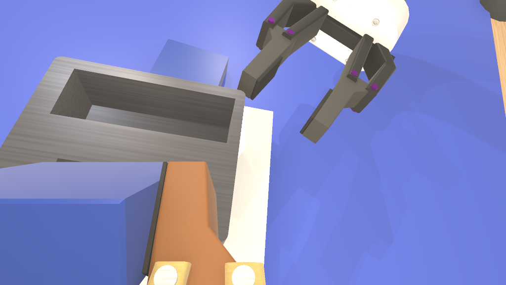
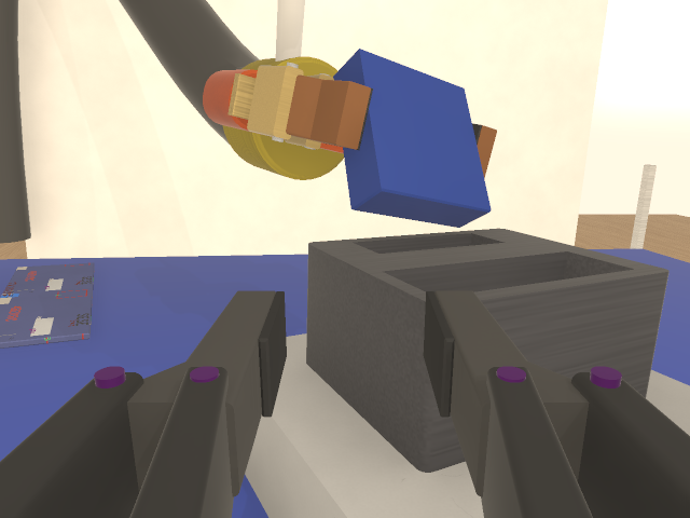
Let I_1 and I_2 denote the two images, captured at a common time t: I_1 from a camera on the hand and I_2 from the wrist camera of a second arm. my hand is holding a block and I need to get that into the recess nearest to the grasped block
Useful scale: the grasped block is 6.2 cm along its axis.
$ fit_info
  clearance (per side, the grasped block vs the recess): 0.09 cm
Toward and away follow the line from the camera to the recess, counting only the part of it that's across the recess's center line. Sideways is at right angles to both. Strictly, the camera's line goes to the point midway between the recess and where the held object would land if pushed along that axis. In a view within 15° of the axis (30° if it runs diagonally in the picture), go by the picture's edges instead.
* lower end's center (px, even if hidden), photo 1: (120, 185)
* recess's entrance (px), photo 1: (122, 190)
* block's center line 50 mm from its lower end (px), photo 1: (14, 229)
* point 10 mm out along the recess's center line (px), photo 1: (117, 182)
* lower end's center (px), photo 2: (424, 211)
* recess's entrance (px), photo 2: (430, 242)
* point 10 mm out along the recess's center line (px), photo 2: (432, 218)
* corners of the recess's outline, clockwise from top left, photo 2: (352, 242), (471, 233), (504, 242), (379, 253)
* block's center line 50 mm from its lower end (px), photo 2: (405, 104)
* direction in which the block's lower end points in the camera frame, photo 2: [0.12, 0.94, -0.31]
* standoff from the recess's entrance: 12.4 mm
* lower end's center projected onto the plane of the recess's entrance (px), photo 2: (422, 241)
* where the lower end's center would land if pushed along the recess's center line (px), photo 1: (126, 195)
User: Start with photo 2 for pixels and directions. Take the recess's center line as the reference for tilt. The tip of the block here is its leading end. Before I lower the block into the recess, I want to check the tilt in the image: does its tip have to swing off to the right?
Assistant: No
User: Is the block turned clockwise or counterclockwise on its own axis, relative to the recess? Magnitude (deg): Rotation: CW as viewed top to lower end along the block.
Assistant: counterclockwise, 8°
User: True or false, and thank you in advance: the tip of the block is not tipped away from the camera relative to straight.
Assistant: True
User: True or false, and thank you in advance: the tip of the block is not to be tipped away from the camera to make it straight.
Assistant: False
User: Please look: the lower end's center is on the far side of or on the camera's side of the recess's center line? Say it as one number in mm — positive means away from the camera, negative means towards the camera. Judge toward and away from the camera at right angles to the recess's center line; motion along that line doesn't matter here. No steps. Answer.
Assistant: 0.2
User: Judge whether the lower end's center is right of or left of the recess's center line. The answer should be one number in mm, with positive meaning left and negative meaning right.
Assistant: 3.2
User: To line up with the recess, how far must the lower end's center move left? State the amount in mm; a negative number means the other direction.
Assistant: -3.2
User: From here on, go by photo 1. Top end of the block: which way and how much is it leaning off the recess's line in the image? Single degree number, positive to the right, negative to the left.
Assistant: -27°
